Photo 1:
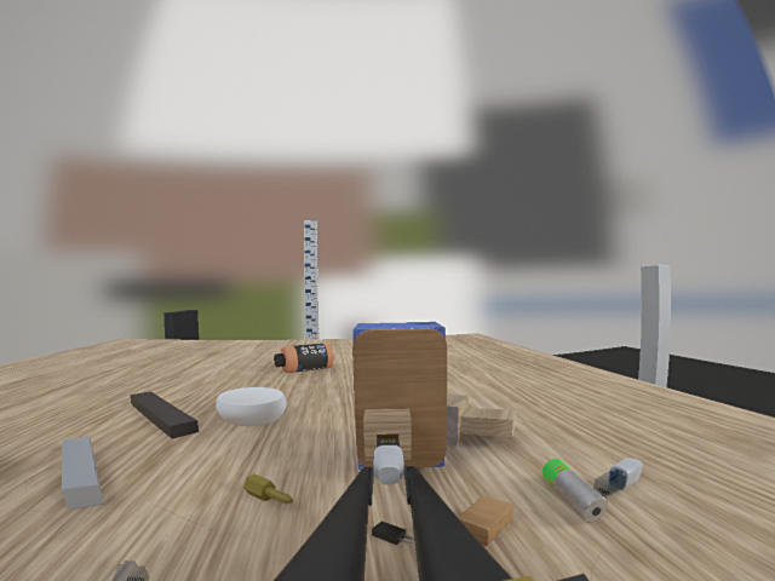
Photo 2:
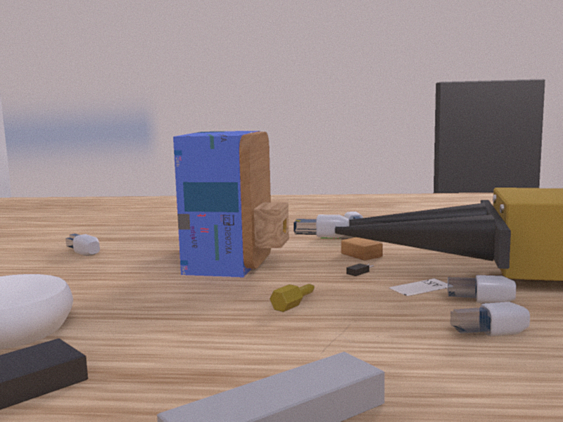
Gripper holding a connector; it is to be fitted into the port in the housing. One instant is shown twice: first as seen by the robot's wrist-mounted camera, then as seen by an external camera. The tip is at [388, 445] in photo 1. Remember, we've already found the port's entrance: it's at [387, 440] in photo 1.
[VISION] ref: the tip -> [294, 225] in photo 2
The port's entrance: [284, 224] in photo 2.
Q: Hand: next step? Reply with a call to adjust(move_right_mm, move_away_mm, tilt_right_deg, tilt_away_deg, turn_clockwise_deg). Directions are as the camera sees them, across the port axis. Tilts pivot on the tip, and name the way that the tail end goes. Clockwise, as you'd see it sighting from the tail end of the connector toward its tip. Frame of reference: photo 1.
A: adjust(-0.2, -0.3, 0, 0, 0)
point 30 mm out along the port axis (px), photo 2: [330, 225]
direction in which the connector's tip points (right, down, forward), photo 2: [-0.98, -0.01, 0.21]
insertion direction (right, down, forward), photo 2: [-0.98, -0.01, 0.21]
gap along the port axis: 6.7 mm
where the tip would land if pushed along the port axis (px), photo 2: [284, 225]
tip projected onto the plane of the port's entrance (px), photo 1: [388, 440]
